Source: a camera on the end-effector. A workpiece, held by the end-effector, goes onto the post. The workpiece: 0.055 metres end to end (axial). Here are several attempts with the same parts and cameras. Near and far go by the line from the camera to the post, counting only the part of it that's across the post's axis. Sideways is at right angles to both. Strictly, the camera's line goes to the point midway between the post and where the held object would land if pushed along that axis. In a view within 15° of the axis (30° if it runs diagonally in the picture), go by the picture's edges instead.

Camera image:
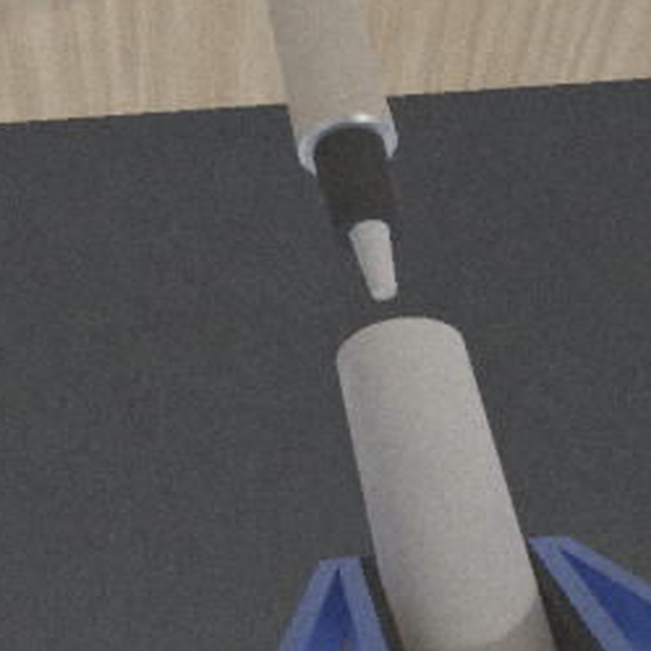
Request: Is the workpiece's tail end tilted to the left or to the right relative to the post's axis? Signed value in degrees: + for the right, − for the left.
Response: 0
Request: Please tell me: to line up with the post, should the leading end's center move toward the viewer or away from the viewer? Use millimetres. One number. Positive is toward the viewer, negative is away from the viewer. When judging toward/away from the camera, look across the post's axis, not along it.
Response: 0
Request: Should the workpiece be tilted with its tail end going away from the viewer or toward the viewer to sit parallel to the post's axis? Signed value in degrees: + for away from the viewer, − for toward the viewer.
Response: 0
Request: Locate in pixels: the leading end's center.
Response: [398, 351]
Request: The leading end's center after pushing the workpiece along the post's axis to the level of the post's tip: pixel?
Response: [384, 292]

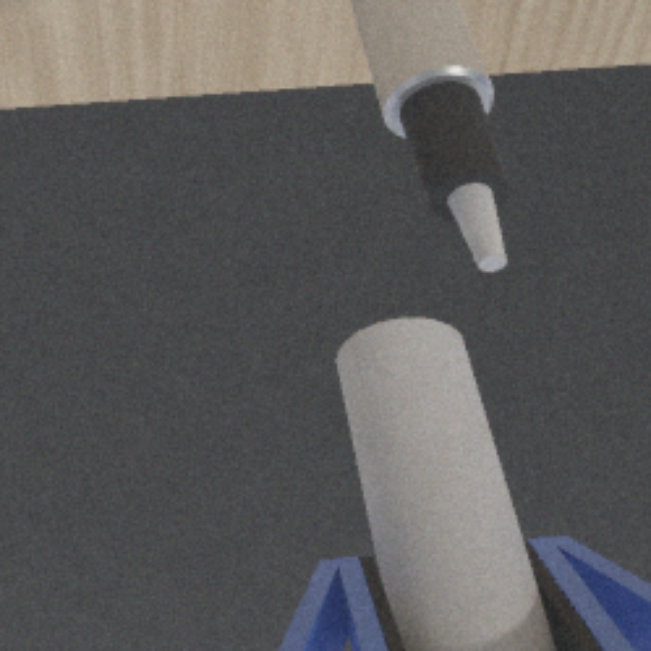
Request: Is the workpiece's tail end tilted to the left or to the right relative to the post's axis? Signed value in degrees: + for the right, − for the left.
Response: 0
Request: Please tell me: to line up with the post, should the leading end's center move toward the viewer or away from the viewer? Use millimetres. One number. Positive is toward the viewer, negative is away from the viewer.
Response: 11
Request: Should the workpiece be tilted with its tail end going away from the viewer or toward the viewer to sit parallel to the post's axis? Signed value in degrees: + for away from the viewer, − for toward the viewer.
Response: 0
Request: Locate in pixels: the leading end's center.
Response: [398, 351]
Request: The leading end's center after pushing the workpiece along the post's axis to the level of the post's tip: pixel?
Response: [397, 344]

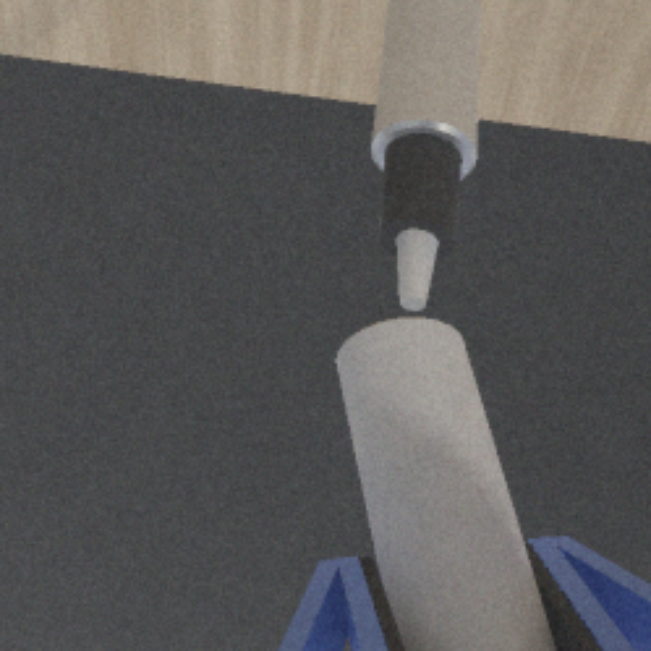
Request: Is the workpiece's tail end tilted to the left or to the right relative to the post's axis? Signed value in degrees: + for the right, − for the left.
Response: 16
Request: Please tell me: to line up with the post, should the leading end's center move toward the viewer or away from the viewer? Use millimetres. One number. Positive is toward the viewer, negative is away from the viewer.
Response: 2
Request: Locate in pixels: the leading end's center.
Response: [398, 351]
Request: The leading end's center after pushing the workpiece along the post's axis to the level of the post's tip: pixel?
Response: [402, 311]

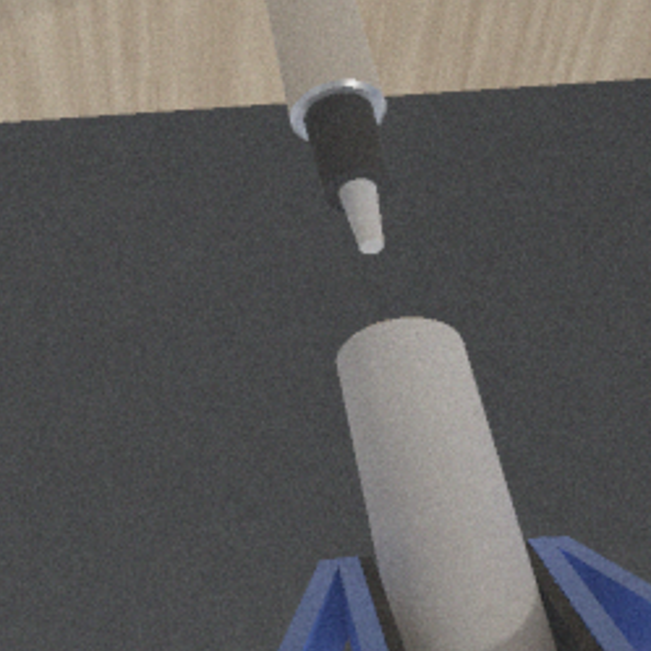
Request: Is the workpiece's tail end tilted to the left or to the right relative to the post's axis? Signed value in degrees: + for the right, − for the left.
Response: 0
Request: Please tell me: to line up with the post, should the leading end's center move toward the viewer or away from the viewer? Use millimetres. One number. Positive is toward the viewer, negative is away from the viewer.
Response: 0
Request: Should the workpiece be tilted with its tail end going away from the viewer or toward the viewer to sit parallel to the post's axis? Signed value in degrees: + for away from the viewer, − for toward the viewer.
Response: 0
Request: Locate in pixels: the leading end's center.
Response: [398, 351]
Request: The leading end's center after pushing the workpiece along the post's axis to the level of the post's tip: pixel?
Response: [372, 246]

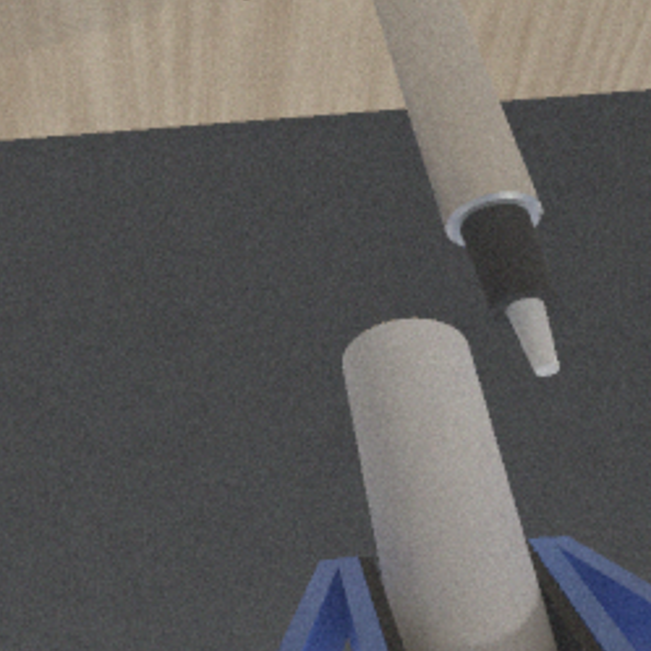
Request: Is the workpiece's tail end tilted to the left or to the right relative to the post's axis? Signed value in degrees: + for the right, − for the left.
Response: -1
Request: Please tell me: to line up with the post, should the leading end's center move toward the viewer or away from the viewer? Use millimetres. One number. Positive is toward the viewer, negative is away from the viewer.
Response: -16
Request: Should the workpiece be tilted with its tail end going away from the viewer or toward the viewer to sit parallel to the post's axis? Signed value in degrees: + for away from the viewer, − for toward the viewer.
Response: 6
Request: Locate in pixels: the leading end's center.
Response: [404, 355]
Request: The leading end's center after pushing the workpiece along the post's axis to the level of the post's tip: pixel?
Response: [398, 330]

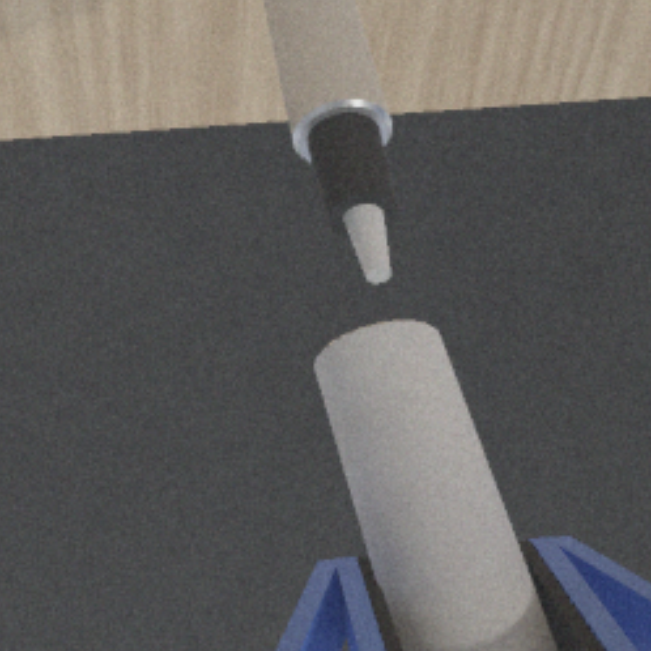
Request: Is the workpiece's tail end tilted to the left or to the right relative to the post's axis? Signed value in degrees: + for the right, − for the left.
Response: 5
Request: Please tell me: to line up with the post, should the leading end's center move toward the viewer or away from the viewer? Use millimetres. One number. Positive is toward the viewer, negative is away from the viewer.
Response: 0
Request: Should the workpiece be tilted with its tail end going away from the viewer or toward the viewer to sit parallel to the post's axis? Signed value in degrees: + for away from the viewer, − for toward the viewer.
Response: -9
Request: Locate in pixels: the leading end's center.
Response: [376, 349]
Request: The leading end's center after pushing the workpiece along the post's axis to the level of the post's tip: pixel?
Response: [359, 281]

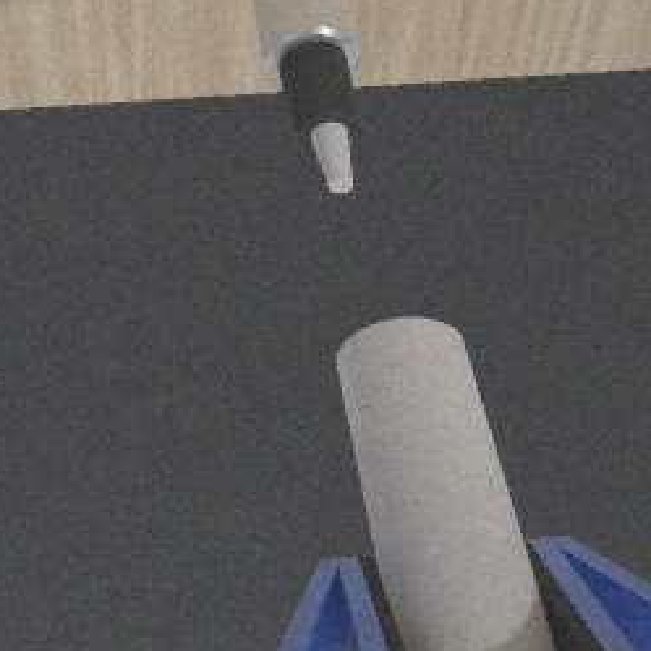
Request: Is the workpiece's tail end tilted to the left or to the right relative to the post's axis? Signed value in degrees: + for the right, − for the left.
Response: 0
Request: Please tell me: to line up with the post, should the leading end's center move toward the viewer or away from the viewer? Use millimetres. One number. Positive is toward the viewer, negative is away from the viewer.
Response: 4
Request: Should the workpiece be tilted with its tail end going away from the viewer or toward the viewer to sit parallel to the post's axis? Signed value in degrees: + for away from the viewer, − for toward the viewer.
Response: -2
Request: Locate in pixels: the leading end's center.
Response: [398, 351]
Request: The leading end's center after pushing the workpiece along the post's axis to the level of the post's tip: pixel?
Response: [362, 205]

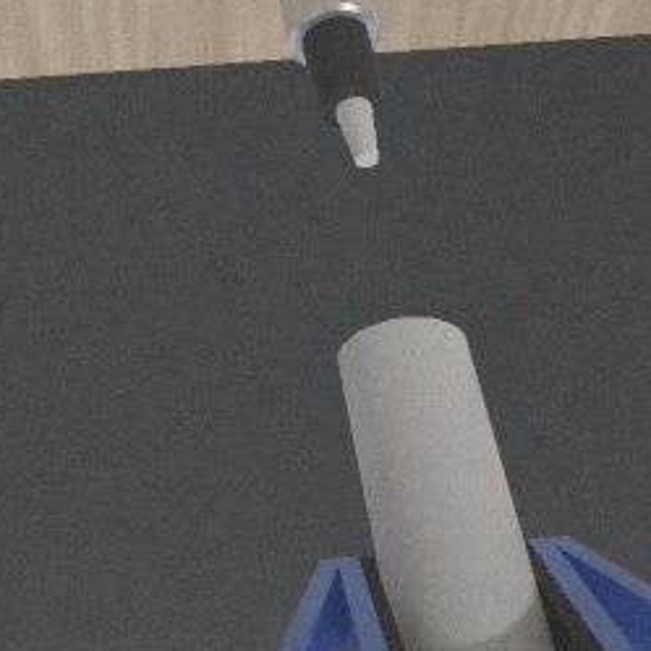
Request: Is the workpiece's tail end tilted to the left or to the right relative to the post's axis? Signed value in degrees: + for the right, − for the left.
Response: -1
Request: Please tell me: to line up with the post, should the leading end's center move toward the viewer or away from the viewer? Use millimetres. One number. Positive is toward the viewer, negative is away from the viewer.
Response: 1
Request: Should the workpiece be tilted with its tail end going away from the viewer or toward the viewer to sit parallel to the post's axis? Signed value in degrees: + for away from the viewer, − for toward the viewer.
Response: -3
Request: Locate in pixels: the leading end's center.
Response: [400, 348]
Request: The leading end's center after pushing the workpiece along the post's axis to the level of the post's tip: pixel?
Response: [355, 169]
